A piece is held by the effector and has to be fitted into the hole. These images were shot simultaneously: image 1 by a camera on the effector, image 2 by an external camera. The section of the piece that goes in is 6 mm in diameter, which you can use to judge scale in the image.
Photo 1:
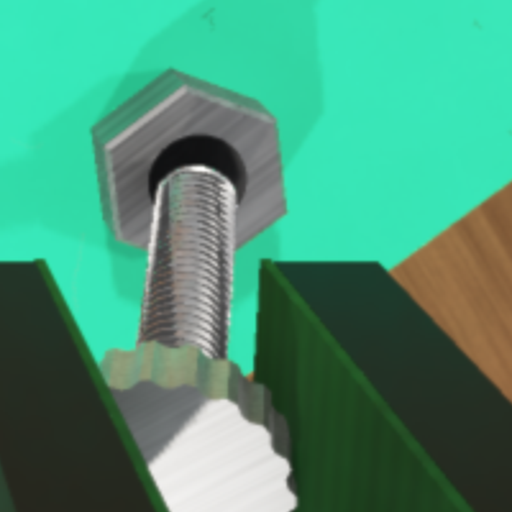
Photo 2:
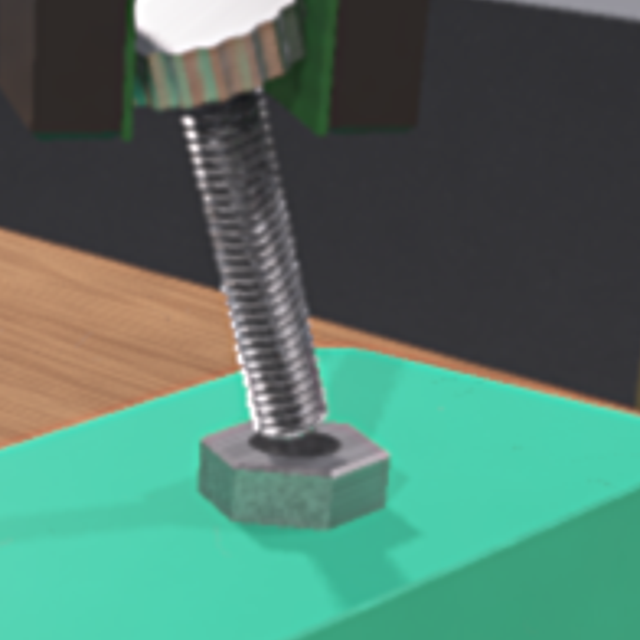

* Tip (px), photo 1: (197, 198)

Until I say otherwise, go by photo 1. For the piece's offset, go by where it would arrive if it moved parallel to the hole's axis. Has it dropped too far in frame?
Yes

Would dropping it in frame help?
No
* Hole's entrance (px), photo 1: (197, 181)
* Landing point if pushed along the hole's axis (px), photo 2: (290, 445)
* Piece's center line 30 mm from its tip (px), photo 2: (214, 68)

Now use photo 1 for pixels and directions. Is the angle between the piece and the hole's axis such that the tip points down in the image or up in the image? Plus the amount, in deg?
Up, 9 degrees
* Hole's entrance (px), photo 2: (294, 442)
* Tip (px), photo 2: (292, 420)
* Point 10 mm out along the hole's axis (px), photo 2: (304, 320)
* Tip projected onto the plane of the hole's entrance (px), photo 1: (190, 189)
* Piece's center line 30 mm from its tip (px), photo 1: (171, 438)
